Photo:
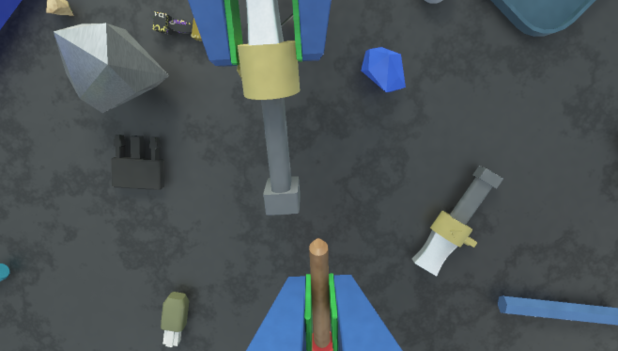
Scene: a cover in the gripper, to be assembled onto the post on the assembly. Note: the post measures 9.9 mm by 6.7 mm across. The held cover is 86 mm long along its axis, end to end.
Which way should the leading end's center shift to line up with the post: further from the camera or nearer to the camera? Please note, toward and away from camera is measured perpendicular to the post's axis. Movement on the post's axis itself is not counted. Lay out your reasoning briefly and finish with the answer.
Leading end at (283, 205), post at (318, 243)
Gap along the axis ≈ 9.3 mm
Pushed straight on, it lands at (285, 226)
Its miss has a component of 19.0 px further from the camera
Scale that way ≈ 1.45 px/mm
Offset = 19.0 / 1.45 = 13.1 mm
Final answer: nearer

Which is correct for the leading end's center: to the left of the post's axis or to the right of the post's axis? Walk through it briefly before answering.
Leading end at (283, 205), post at (318, 243)
Gap along the axis ≈ 9.3 mm
Pushed straight on, it lands at (285, 226)
Its miss has a component of 31.8 px to the left
Scale that way ≈ 2.69 px/mm
Offset = 31.8 / 2.69 = 11.8 mm
Final answer: left

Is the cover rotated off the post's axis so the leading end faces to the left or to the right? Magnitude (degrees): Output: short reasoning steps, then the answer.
Leading end at (283, 205)
50 mm back along its center line: (269, 68)
If it were straight, that would be at (273, 68)
The difference has a component of 3.6 px to the left
At about 3.07 px/mm, that's 3.6 / 3.07 = 1.2 mm
Its tail end leans asin(1.2 / 50) = 1° that way, so its leading end points to the right
Final answer: right, 1 degree

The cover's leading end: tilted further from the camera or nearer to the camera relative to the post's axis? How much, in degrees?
0 degrees

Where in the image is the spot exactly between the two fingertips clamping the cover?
(269, 63)

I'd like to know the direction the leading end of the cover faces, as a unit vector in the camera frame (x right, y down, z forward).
[0.06, 0.93, 0.37]

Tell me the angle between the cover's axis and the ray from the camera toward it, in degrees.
63 degrees

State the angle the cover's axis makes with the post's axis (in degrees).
1 degree
